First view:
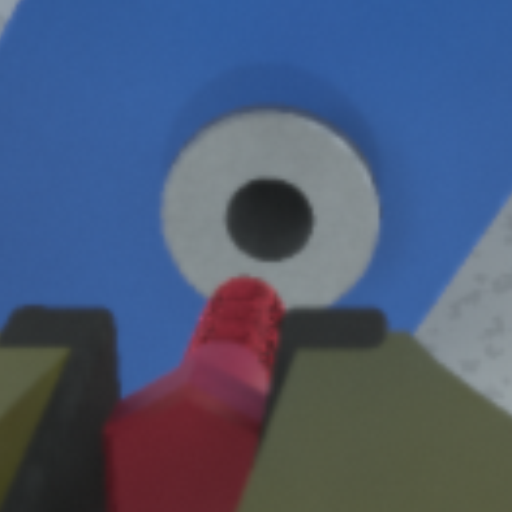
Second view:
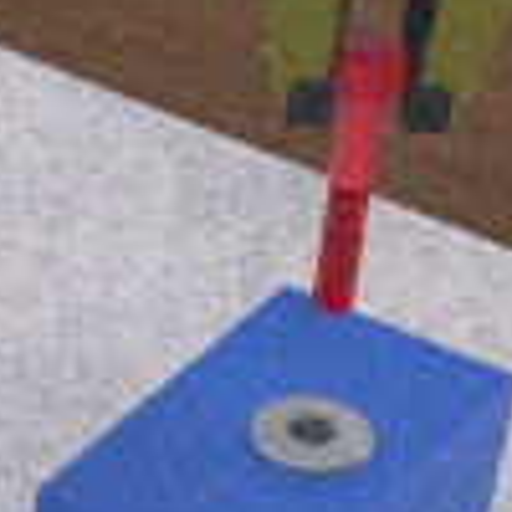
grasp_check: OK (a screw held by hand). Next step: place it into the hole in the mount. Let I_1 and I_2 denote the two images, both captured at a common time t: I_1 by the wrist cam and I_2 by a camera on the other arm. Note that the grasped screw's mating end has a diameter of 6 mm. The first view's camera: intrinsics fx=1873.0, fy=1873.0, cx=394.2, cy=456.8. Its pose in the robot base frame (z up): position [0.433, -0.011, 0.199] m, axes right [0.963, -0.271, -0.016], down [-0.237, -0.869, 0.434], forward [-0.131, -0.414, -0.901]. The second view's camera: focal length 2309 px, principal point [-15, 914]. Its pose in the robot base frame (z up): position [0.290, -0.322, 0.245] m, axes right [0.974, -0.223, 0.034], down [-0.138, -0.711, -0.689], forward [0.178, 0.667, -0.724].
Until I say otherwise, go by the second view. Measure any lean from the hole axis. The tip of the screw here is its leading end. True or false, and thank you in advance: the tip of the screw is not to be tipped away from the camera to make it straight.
False

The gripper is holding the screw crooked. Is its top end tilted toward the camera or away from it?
away
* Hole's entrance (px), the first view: [269, 220]
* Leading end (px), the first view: [246, 314]
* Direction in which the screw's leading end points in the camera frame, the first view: [0.01, -0.32, 0.95]
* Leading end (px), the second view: [331, 307]
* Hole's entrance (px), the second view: [312, 430]
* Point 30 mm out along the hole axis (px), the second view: [342, 246]
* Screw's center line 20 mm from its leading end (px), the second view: [352, 168]
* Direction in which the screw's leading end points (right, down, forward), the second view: [-0.05, 0.77, 0.63]
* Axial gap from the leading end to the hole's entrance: 20.7 mm
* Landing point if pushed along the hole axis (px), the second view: [311, 431]
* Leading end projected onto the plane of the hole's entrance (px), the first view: [268, 223]
